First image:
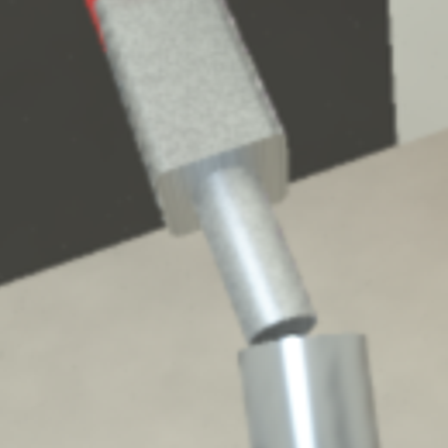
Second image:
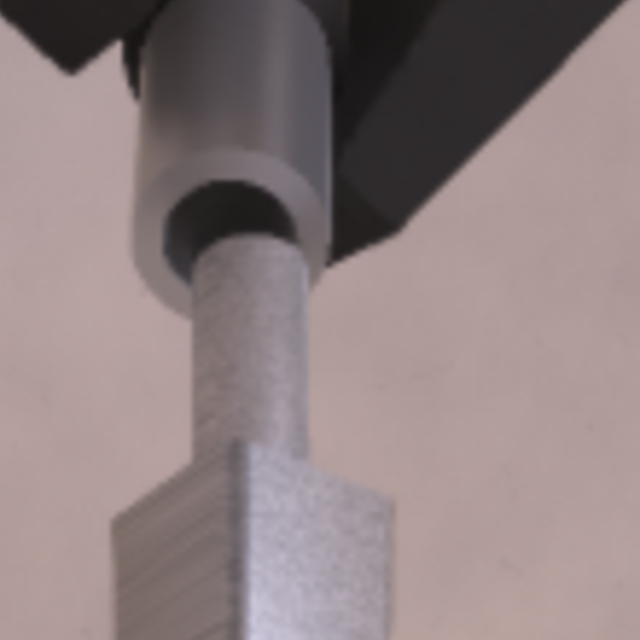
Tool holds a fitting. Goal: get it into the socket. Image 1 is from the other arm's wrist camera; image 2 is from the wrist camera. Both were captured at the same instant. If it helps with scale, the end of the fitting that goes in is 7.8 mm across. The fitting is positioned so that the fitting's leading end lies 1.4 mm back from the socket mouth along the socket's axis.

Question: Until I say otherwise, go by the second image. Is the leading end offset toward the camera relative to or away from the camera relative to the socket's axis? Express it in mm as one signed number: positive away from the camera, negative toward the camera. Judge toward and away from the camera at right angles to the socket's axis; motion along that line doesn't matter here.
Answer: +1.0

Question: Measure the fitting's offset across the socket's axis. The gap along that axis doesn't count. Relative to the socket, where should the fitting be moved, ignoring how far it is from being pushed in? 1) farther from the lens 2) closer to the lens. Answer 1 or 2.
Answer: 2

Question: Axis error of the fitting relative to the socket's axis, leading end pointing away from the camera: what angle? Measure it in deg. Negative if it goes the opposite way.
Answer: -19

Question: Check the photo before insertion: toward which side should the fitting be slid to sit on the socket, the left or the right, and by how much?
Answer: The left, 1.5 mm

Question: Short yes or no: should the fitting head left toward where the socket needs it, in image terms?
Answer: Yes

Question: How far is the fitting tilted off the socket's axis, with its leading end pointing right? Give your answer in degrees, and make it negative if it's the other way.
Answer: -2

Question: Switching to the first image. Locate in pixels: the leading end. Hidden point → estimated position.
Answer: x=283, y=333

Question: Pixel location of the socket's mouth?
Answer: x=301, y=345

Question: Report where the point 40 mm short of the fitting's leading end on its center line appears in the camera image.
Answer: x=158, y=17

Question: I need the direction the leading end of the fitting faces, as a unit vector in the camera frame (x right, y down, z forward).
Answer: [0.36, 0.91, -0.22]

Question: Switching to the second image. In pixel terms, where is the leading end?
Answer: x=250, y=268

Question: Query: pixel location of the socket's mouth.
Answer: x=229, y=242

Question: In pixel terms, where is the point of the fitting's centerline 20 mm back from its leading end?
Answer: x=251, y=546

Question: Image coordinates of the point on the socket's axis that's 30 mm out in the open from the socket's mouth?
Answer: x=218, y=568

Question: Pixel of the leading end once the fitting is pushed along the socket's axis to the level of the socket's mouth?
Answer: x=251, y=255

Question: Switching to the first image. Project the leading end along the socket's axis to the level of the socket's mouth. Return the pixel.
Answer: x=284, y=346

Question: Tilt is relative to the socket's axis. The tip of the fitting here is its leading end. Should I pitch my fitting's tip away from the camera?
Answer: Yes.
